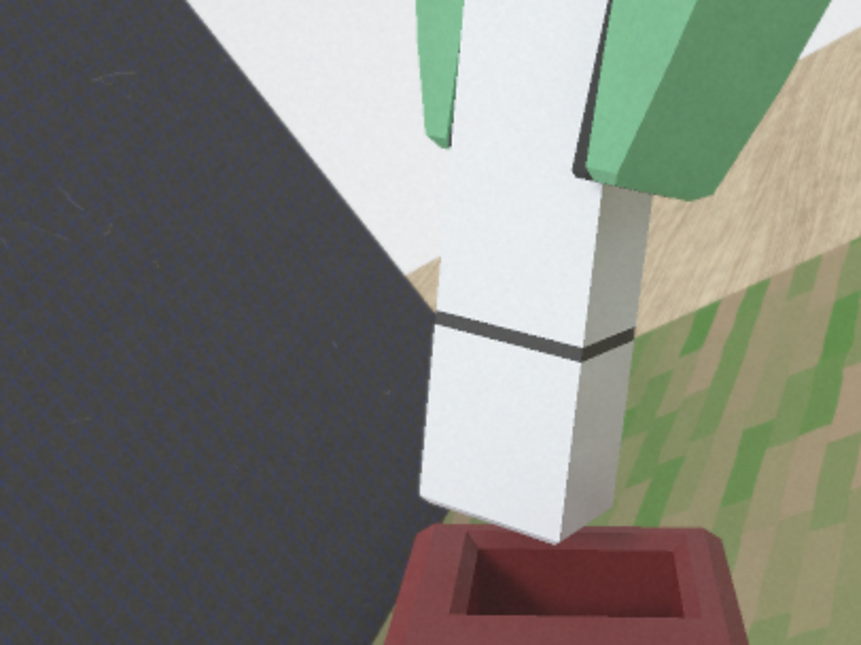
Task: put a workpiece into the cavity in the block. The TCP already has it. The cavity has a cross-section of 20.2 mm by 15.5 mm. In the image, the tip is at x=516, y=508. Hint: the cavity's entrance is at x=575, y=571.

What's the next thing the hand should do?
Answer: Swing the workpiece's tail end 5.5° left, pivoting on its tip. Turn it 28.3° counterclockwise, as seen from its tail end. Move the workpiece 5.9 mm right and 3.4 mm closer to the camera. Then guide it straight in.
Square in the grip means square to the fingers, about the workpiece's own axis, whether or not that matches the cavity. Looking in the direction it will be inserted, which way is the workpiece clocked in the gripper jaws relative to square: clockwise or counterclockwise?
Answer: Counterclockwise
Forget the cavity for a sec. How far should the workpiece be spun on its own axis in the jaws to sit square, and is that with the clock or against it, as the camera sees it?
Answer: 26.7 degrees with the clock
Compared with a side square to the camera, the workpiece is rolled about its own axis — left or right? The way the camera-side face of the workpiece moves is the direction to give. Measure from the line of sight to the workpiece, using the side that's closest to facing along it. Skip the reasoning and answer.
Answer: left
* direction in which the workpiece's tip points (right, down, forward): [-0.12, 0.96, 0.24]
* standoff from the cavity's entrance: 5.1 mm
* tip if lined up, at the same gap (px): x=576, y=522
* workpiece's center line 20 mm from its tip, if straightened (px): x=517, y=312
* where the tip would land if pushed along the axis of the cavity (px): x=515, y=555
